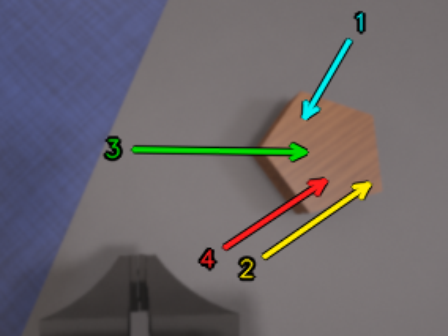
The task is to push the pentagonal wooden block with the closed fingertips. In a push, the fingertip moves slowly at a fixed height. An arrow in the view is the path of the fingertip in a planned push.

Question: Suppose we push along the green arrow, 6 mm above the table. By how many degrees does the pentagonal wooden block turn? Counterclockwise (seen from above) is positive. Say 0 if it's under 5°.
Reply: 0
